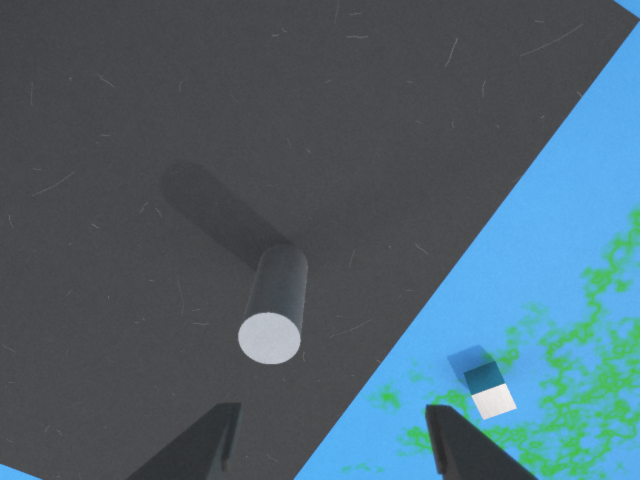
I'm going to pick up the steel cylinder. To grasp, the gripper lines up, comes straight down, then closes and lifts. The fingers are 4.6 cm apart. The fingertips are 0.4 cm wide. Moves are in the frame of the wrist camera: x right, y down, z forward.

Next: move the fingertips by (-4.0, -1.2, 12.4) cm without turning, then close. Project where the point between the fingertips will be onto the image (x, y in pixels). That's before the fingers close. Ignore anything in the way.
(246, 302)

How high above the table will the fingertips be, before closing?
4.5 cm

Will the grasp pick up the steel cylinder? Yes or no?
No
